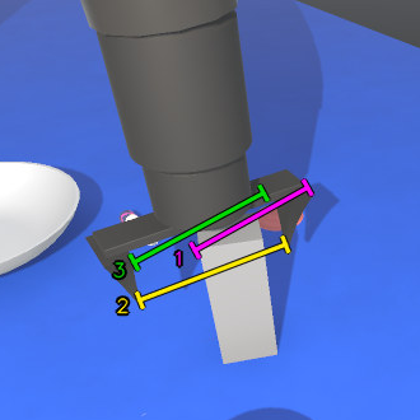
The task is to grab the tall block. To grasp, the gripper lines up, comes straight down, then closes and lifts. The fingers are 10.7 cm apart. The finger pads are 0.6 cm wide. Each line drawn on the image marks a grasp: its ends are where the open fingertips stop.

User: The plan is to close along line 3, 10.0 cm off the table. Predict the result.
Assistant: It slips out of the fingers as they lift.
